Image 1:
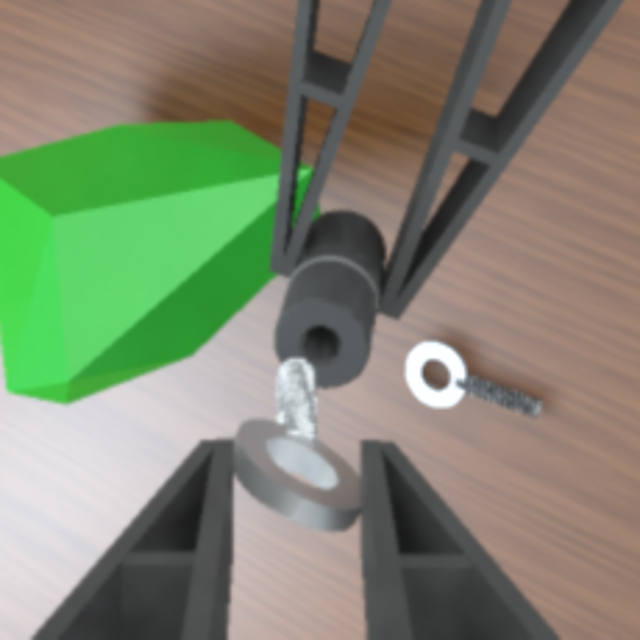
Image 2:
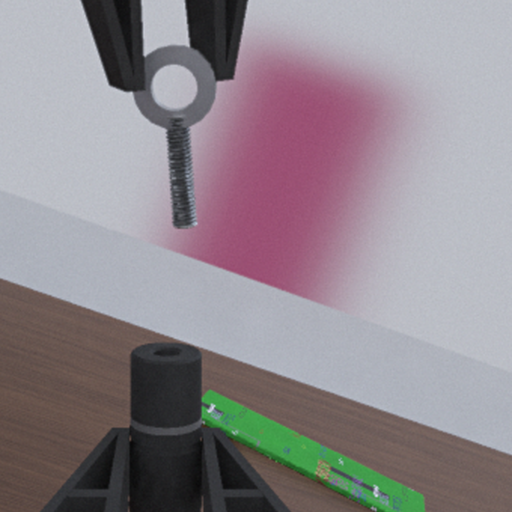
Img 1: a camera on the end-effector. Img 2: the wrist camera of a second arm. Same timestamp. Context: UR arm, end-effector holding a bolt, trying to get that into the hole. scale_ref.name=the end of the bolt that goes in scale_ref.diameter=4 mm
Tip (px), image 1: (296, 376)
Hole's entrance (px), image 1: (321, 345)
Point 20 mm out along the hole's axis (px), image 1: (298, 443)
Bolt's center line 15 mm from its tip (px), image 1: (296, 440)
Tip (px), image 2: (184, 225)
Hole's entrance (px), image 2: (166, 351)
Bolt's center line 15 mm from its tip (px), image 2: (177, 130)
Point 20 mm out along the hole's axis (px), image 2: (167, 228)
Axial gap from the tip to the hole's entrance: 2.15 cm
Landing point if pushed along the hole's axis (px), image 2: (184, 366)
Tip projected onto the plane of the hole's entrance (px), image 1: (321, 278)
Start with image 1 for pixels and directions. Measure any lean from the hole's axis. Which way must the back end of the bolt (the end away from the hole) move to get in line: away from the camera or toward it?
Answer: Away from the camera
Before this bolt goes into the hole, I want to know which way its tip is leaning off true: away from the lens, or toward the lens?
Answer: Away from the lens
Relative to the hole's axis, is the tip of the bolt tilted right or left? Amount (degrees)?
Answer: 5.7° left
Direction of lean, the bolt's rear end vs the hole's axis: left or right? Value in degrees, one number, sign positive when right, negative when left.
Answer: 5.7
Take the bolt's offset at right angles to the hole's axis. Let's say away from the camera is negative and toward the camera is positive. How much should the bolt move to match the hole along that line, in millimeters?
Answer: -8.3 mm
